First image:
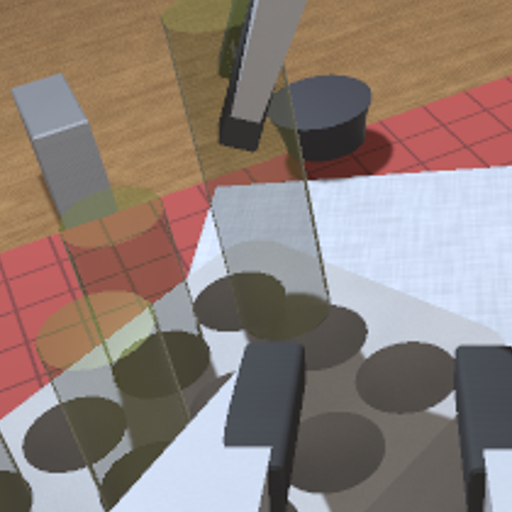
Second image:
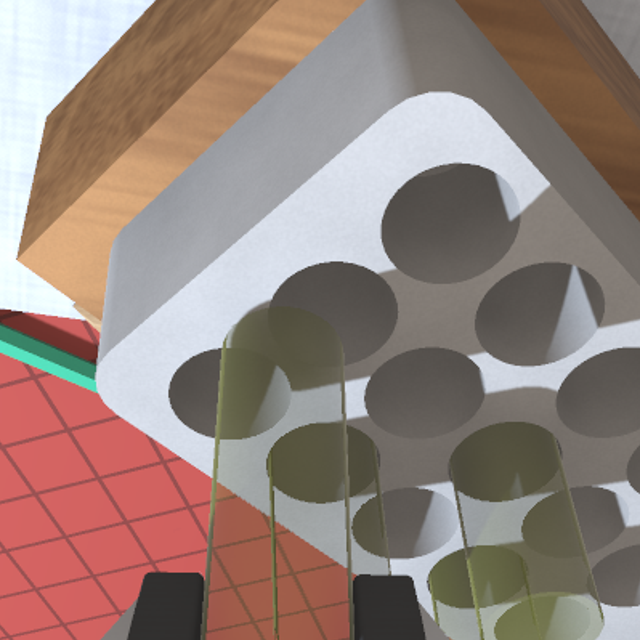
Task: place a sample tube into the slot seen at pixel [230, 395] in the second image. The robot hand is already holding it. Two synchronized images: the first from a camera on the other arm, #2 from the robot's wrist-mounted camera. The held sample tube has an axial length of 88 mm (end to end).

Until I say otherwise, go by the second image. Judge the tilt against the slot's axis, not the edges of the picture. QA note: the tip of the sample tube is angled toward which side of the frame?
Right

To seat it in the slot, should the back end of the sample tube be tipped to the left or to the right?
right

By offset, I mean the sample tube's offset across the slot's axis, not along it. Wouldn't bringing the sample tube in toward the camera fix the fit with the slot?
No

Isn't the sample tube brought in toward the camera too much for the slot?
Yes

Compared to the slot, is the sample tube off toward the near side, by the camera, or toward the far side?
Toward the near side, 13 mm.

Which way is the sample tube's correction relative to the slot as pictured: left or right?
Left
